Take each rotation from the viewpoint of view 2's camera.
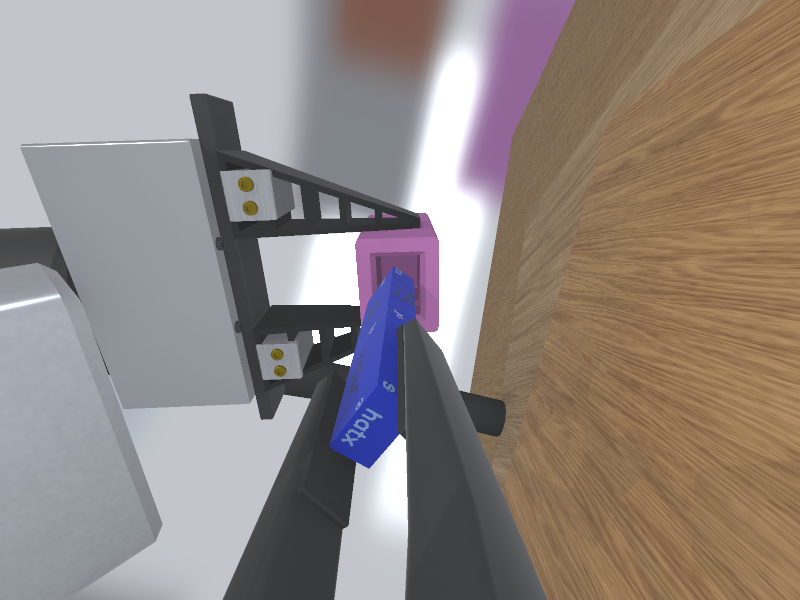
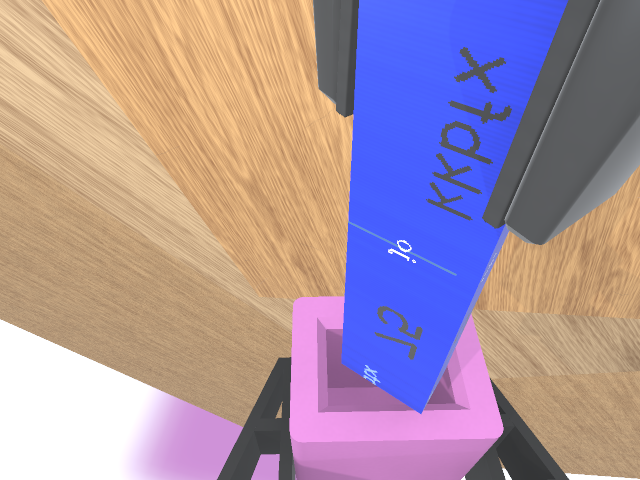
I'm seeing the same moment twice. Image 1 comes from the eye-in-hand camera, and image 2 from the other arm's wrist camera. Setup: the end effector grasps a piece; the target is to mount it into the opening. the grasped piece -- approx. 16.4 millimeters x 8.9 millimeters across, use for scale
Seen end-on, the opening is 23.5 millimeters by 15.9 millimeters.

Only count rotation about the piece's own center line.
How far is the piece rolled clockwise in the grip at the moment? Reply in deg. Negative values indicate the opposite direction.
-19
